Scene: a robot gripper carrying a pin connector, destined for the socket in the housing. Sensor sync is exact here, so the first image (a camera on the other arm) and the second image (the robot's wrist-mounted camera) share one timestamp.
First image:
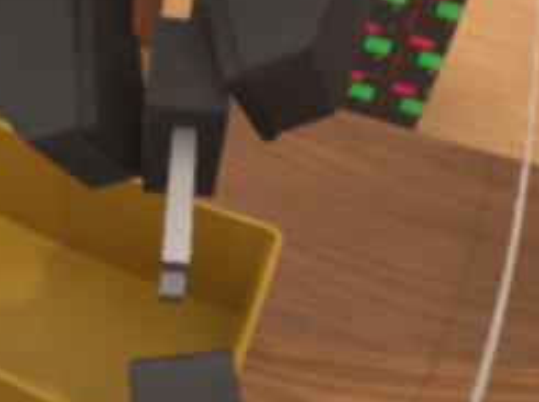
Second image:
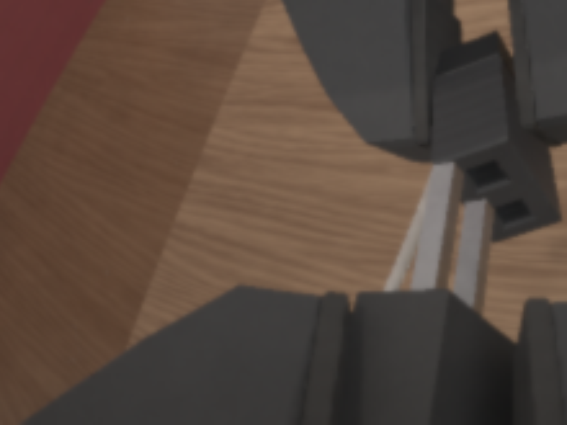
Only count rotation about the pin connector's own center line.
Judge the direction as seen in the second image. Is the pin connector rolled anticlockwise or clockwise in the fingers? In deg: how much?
27.1° anticlockwise
